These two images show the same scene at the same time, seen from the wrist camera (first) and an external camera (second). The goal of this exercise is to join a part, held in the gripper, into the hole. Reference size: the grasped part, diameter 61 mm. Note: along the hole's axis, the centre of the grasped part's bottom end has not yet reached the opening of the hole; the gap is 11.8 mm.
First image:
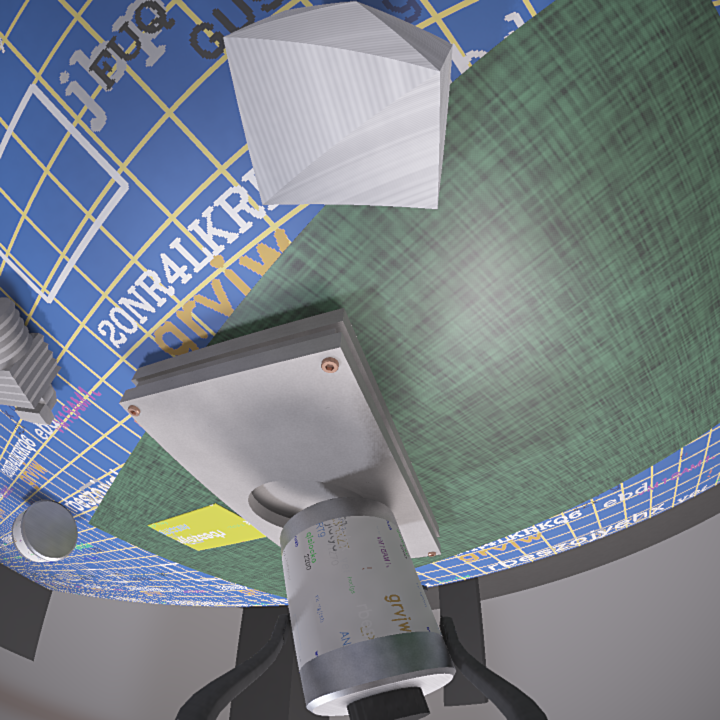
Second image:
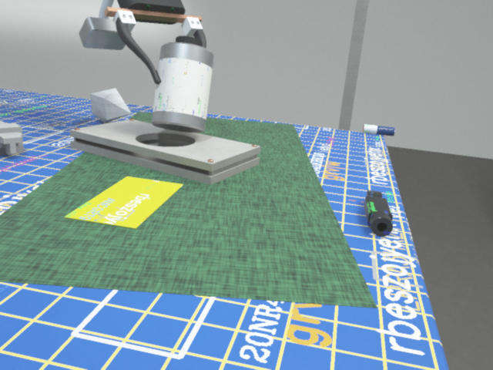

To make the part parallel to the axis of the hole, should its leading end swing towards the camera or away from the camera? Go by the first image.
Towards
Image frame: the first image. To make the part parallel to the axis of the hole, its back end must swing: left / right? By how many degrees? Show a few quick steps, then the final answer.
Leading end at (338, 532)
50 mm back along its center line: (360, 617)
If it were straight, that would be at (332, 625)
The difference has a component of 25.4 px right
At about 2.21 px/mm, that's 25.4 / 2.21 = 11.5 mm
Its back end leans asin(11.5 / 50) = 13° that way, so its leading end points left
Answer: Left, 13°
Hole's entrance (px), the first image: (309, 510)
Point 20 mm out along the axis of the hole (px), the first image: (306, 544)
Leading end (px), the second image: (178, 128)
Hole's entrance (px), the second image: (165, 139)
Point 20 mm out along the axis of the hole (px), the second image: (166, 122)
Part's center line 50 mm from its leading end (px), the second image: (183, 85)
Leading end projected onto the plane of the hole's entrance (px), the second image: (177, 138)
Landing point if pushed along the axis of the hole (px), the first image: (339, 512)
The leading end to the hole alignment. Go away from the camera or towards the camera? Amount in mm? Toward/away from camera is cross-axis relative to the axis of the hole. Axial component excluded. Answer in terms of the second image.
Towards, 8.3 mm
